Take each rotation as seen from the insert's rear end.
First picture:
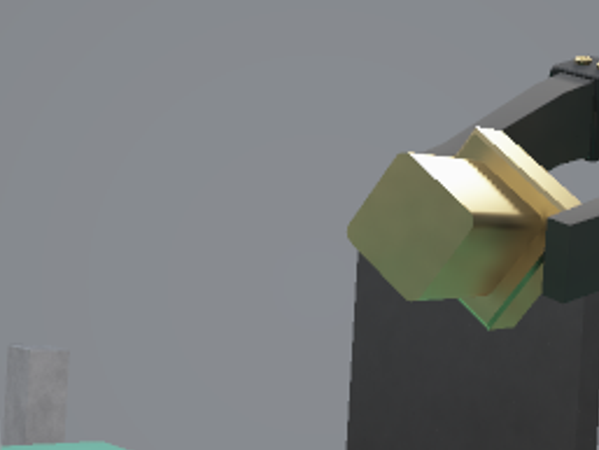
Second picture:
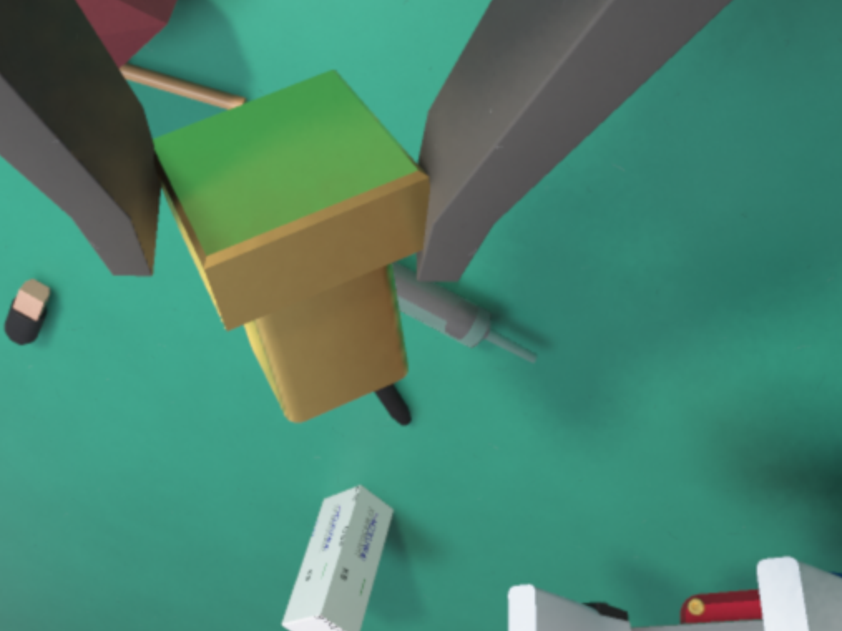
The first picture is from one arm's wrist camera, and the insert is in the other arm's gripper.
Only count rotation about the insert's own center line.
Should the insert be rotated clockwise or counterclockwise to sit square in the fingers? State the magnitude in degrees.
clockwise, 23 deg
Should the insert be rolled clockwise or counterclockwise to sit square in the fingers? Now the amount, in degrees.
clockwise, 23 deg
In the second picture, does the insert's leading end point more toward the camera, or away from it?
away
